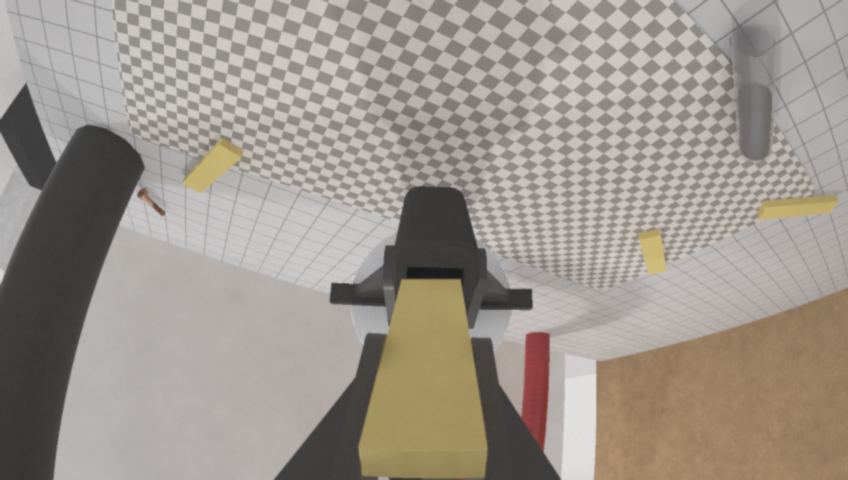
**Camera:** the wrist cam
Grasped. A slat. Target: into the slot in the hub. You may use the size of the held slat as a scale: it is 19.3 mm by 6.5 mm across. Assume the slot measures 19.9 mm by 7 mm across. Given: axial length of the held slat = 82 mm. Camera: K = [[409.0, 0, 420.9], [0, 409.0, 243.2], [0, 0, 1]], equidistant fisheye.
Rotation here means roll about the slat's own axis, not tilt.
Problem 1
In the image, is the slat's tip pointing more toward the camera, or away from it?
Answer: Away
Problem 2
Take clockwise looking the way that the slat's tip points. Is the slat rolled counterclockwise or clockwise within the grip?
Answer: Counterclockwise
